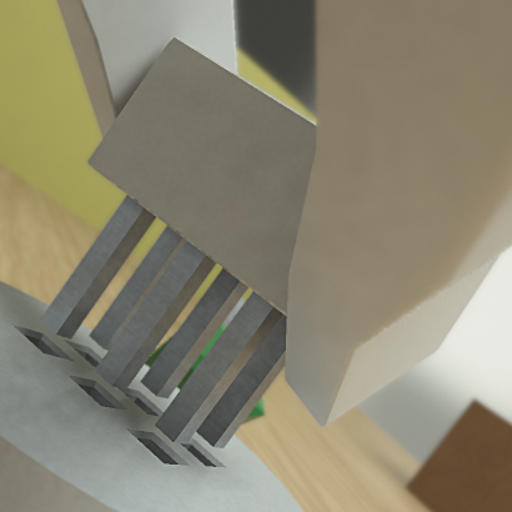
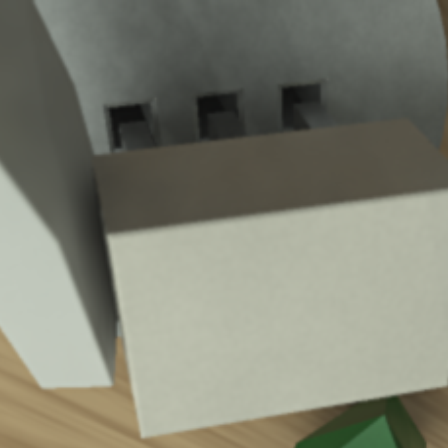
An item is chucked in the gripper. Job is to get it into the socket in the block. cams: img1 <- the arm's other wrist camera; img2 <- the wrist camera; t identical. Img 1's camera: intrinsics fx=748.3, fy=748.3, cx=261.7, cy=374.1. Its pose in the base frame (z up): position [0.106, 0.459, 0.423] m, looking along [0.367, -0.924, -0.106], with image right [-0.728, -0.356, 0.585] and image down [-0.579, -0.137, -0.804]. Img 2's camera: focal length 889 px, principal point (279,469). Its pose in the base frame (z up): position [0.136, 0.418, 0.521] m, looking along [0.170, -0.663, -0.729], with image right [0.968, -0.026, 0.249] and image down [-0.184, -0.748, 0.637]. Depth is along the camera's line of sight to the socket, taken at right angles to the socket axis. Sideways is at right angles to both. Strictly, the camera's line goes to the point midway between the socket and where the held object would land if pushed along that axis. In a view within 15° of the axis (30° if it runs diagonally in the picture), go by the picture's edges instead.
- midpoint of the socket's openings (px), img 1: (122,397)
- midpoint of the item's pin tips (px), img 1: (133,385)
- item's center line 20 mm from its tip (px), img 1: (215,271)
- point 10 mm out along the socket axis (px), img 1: (162,341)
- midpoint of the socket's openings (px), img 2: (222,160)
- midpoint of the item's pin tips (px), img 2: (224,168)
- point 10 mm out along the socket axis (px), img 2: (237,188)
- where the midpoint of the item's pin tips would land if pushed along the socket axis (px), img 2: (221,161)
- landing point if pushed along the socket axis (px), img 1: (123,398)
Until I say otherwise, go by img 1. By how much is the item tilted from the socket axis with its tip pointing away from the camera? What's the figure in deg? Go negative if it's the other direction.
0
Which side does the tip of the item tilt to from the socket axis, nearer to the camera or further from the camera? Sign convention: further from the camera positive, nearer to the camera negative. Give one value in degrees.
0
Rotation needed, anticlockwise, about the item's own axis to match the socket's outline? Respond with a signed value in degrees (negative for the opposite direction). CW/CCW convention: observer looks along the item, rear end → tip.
0
